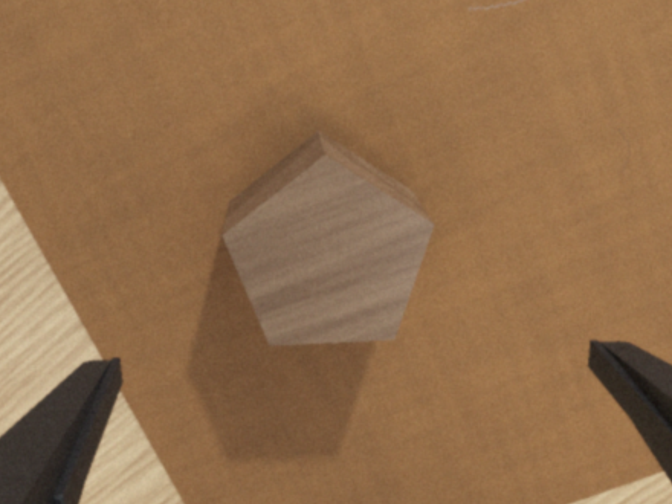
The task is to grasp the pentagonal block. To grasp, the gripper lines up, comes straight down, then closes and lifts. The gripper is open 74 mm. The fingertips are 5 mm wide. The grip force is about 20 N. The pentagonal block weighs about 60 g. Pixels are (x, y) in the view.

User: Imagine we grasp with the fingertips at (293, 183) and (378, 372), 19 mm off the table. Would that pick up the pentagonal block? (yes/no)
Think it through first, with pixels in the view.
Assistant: Way in: a finger hits the pentagonal block at (287, 198).
Answer: no
